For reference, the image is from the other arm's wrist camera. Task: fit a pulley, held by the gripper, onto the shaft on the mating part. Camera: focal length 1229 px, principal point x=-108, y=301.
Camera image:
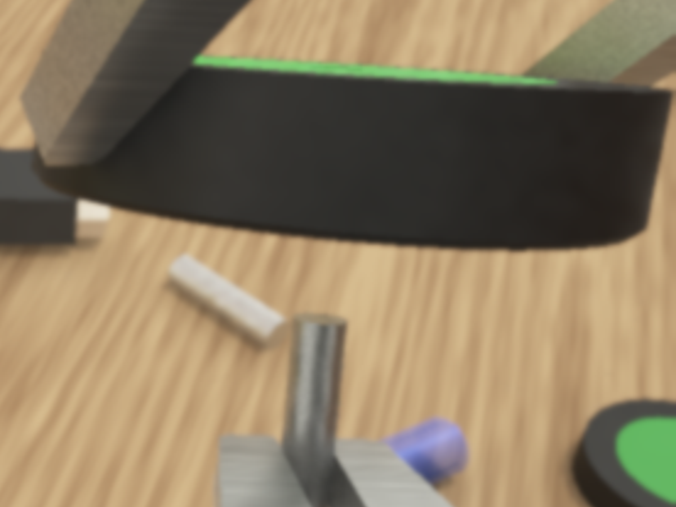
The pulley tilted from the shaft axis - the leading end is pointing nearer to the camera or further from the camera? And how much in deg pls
further, 0.5 degrees
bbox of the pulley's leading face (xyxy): [33, 161, 644, 253]
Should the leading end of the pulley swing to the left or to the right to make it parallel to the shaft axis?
right
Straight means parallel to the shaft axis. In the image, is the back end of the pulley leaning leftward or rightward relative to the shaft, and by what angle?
Rightward, 2.2°
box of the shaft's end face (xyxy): [292, 312, 348, 324]
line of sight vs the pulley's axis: 83.1 degrees
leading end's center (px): x=316, y=198
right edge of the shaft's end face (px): x=348, y=321
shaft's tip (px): x=320, y=318
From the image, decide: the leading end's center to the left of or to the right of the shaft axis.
left
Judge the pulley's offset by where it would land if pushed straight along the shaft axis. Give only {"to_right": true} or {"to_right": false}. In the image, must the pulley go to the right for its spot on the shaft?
{"to_right": true}
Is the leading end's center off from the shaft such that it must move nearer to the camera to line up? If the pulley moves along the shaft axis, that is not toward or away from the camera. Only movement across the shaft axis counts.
no
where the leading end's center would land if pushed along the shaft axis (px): x=303, y=339
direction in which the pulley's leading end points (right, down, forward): [-0.05, 0.97, 0.23]
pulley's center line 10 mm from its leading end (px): x=332, y=79
